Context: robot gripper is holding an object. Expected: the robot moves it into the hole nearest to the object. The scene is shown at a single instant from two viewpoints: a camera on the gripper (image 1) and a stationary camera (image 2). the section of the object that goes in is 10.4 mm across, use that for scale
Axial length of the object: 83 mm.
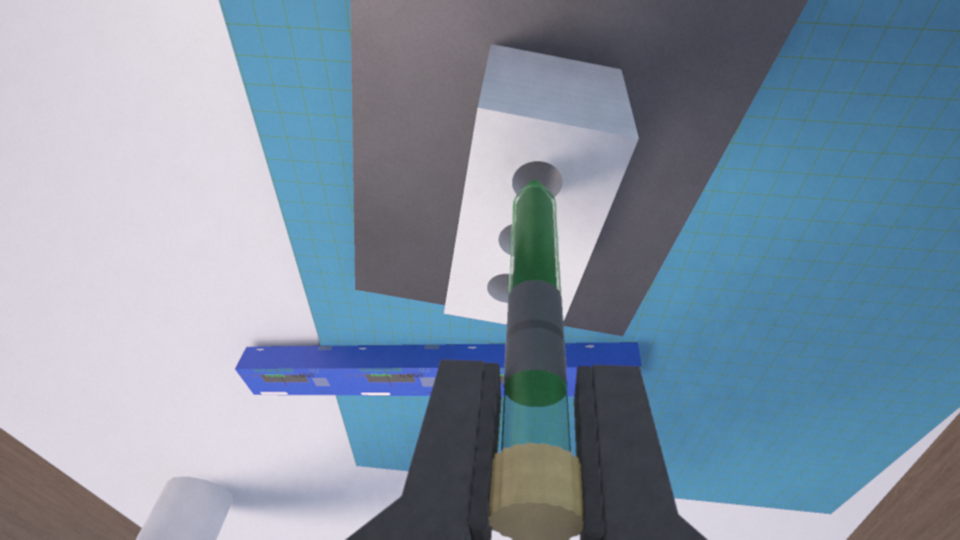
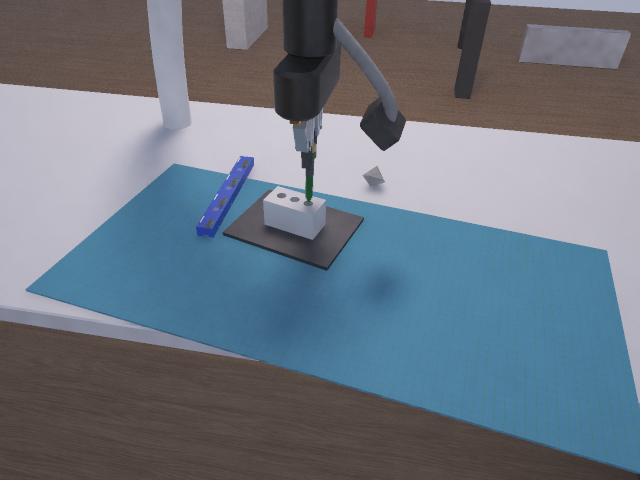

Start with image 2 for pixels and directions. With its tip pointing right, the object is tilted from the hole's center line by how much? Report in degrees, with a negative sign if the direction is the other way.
-1

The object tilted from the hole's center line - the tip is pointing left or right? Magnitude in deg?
1 degree left

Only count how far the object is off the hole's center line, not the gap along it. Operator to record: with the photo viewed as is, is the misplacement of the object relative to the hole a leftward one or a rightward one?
Rightward

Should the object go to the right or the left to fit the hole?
It should go to the left.

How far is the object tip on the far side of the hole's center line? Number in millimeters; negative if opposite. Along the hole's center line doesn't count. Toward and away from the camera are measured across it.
+0.5

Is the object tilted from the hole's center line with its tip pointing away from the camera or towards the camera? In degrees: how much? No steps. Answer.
1 degree away

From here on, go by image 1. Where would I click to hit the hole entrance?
(537, 182)

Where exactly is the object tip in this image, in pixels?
(534, 184)

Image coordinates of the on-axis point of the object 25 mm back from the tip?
(534, 246)

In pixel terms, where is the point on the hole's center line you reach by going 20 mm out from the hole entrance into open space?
(535, 232)

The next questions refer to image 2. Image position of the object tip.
(308, 202)

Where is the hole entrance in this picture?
(308, 203)

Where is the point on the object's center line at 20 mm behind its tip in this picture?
(309, 189)

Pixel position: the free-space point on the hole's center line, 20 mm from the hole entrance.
(308, 190)

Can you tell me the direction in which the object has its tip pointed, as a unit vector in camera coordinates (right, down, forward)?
[-0.04, 0.77, 0.64]

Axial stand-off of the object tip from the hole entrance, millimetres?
1.3 mm

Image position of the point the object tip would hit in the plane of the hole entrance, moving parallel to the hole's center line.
(308, 203)

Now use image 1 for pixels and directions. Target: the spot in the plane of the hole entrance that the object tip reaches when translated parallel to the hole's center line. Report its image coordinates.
(534, 181)

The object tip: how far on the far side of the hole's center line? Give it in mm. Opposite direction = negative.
-0.5
